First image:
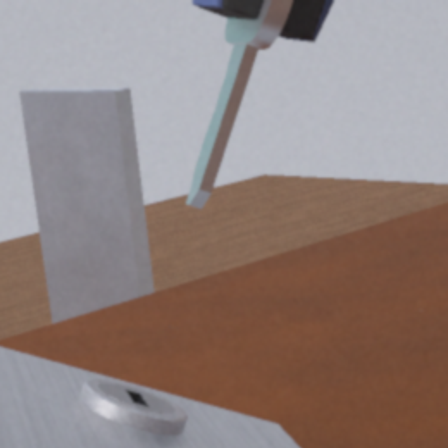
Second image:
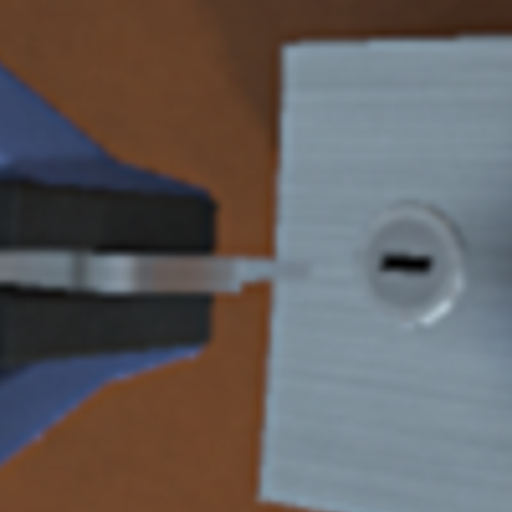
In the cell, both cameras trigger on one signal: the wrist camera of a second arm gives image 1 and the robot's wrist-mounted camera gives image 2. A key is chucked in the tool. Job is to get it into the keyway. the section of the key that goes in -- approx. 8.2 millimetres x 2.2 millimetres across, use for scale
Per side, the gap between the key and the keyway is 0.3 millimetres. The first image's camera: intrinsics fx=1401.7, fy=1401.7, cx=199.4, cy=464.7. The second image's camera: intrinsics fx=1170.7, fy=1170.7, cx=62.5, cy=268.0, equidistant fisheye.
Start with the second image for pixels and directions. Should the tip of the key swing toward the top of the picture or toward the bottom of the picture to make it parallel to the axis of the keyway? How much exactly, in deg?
1° up
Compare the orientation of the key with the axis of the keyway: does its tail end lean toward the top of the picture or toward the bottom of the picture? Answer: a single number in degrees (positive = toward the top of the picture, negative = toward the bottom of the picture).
1
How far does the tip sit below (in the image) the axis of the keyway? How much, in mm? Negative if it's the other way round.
0.8
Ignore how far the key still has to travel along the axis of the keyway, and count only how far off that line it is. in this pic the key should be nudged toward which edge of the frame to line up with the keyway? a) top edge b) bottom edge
a
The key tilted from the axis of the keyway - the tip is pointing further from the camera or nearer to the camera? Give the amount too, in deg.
2° nearer
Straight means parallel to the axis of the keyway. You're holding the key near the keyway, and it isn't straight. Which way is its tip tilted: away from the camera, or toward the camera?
toward
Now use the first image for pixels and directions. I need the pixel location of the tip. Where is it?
(193, 206)
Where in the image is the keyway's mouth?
(136, 398)
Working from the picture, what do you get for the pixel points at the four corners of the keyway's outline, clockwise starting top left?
(124, 389), (140, 393), (149, 407), (133, 403)
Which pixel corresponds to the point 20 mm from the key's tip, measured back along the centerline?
(231, 90)
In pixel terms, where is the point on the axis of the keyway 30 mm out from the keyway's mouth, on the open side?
(191, 233)
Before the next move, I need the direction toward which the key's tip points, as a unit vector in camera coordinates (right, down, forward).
[-0.32, 0.93, 0.20]
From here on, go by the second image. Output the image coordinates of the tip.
(295, 269)
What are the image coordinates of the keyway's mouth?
(405, 263)
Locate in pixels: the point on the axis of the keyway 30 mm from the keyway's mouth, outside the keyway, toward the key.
(318, 263)
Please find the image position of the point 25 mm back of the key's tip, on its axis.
(183, 268)
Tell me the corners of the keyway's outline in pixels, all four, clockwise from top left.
(380, 252), (432, 256), (431, 274), (379, 270)
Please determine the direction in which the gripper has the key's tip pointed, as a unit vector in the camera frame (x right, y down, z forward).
[0.67, 0.01, 0.74]
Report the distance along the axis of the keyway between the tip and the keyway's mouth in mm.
34.3 mm
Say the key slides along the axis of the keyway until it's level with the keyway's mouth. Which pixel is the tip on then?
(399, 268)
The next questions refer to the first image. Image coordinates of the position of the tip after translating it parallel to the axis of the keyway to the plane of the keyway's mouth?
(131, 395)
